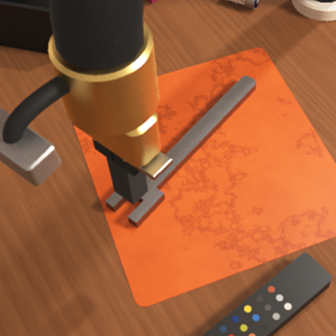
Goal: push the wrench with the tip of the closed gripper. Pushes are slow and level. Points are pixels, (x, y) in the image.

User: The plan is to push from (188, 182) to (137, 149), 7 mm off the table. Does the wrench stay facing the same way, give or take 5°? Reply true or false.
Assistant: false
